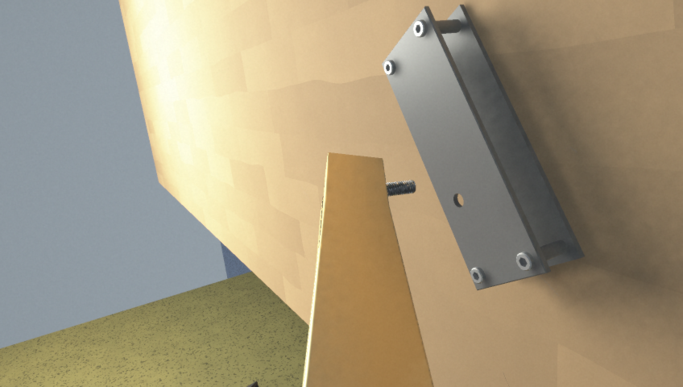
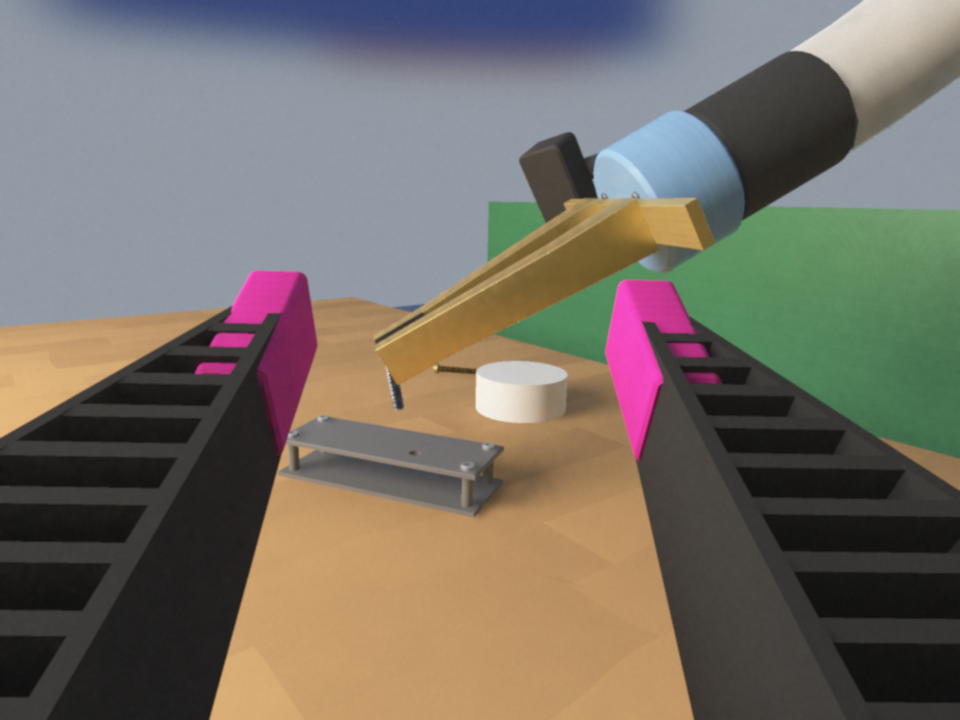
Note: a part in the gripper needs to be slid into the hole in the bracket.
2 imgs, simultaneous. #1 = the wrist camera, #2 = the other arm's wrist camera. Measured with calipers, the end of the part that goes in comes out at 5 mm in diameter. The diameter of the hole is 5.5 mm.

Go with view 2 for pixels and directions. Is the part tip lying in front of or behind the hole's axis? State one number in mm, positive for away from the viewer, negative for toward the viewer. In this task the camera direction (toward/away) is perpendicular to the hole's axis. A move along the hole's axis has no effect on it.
6.6
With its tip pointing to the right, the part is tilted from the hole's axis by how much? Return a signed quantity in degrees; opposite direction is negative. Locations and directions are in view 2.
10
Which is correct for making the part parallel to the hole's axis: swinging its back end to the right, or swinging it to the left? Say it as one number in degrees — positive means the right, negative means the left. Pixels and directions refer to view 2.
10
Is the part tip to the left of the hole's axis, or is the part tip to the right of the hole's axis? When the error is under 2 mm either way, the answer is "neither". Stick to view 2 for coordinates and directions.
Left
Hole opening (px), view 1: x=458, y=200
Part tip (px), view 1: x=413, y=186
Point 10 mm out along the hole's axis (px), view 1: x=438, y=206
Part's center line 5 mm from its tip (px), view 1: x=400, y=188
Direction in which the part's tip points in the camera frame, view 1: [0.94, -0.11, 0.34]
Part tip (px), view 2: x=399, y=408
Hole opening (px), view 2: x=414, y=452
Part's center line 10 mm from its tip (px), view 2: x=395, y=388
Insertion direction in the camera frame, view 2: [-0.02, 0.97, 0.24]
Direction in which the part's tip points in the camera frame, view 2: [0.15, 0.95, 0.26]
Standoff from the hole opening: 19.0 mm
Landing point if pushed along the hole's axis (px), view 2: x=399, y=447
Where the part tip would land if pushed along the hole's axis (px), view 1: x=452, y=176
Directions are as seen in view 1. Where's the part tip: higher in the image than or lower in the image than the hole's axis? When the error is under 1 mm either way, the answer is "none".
Higher
